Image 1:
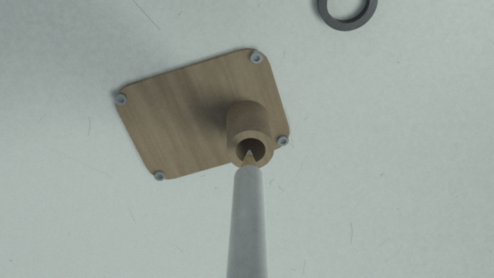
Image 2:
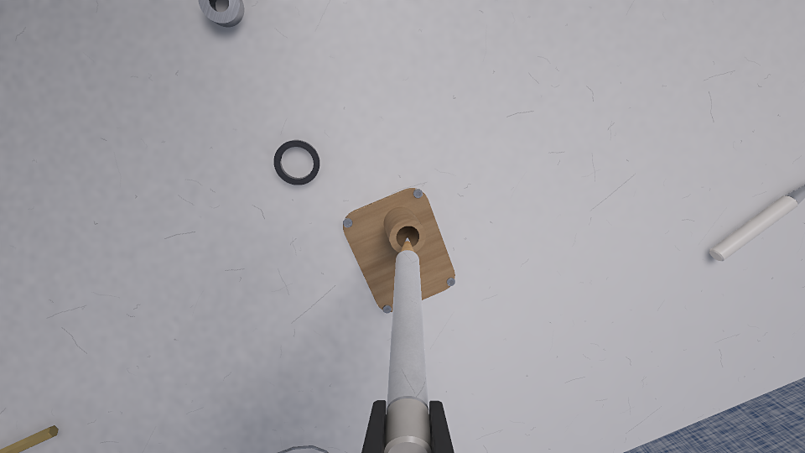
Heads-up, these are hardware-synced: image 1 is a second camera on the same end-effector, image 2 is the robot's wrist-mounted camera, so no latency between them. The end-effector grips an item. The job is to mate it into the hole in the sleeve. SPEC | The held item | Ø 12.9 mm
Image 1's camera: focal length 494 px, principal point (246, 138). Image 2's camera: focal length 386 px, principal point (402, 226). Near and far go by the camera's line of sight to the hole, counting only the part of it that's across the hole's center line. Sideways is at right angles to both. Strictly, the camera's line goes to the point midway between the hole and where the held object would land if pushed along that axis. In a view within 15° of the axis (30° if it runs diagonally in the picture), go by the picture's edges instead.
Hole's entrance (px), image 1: (250, 150)
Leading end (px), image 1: (249, 151)
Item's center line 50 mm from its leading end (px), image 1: (248, 201)
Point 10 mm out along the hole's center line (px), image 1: (251, 162)
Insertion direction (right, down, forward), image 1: [-0.05, -0.53, 0.85]
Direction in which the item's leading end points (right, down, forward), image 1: [0.01, -0.37, 0.93]
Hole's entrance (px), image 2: (407, 237)
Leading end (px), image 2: (407, 238)
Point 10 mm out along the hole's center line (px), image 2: (410, 242)
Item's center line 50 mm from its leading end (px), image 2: (407, 278)
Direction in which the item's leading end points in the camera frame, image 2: [0.01, -0.37, 0.93]
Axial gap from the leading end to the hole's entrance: 0.13 cm
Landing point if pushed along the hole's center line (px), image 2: (407, 238)
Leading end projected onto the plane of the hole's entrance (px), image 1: (249, 149)
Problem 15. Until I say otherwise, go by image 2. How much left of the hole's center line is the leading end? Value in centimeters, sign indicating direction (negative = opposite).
0.08
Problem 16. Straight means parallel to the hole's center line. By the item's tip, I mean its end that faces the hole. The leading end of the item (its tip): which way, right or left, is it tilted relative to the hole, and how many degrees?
Right, 11°
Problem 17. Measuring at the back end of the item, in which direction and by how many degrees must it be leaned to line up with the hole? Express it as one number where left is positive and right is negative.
-11°
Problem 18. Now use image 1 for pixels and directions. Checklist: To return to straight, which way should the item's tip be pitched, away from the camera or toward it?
The tip should be pitched 11° toward the camera.
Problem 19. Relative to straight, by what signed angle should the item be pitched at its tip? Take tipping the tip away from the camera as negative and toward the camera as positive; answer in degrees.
+11°
